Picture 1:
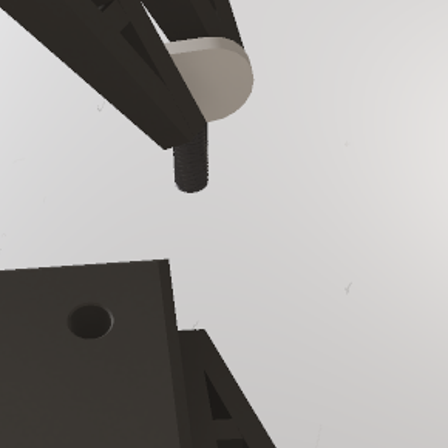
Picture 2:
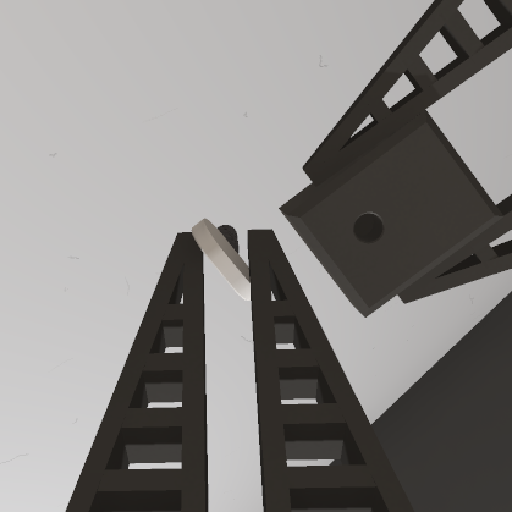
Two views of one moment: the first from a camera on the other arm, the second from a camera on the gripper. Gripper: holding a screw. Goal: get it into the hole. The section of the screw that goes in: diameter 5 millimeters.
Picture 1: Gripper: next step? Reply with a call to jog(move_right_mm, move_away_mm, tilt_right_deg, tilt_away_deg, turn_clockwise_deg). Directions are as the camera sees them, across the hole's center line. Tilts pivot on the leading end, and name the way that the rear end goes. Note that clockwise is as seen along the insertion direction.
jog(-13.9, -25.1, 4, -6, 0)
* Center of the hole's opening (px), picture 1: (90, 320)
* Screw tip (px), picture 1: (191, 182)
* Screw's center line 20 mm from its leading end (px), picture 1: (188, 68)
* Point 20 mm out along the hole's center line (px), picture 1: (85, 223)
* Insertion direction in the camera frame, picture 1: [0.10, 0.56, 0.82]
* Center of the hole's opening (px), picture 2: (368, 227)
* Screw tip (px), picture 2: (225, 236)
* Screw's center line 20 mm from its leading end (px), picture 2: (226, 262)
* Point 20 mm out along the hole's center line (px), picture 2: (393, 241)
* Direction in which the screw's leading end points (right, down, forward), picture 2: [0.07, -0.25, 0.97]
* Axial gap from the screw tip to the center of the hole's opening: 0 mm
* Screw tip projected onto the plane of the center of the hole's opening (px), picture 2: (225, 236)
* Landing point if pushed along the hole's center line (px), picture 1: (191, 184)
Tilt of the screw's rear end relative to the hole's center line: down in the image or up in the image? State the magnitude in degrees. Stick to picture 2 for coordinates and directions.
Down, 6.3°
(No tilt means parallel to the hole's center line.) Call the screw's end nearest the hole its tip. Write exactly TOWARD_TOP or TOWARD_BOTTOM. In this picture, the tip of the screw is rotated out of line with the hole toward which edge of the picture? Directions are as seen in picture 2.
TOWARD_TOP
